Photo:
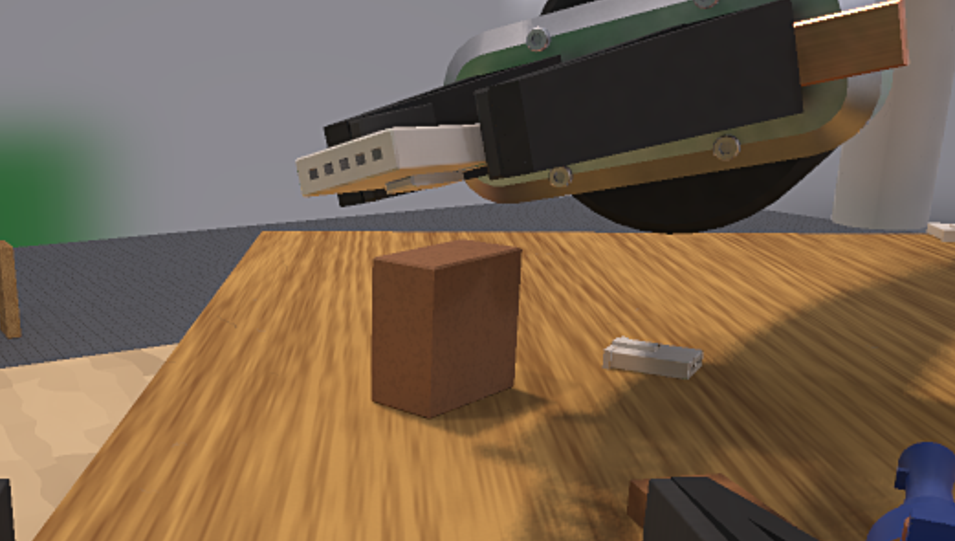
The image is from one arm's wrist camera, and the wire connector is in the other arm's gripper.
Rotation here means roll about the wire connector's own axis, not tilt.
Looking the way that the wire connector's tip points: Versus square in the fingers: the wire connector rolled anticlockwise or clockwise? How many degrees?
Clockwise, 4.0 degrees
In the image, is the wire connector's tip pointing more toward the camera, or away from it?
Toward
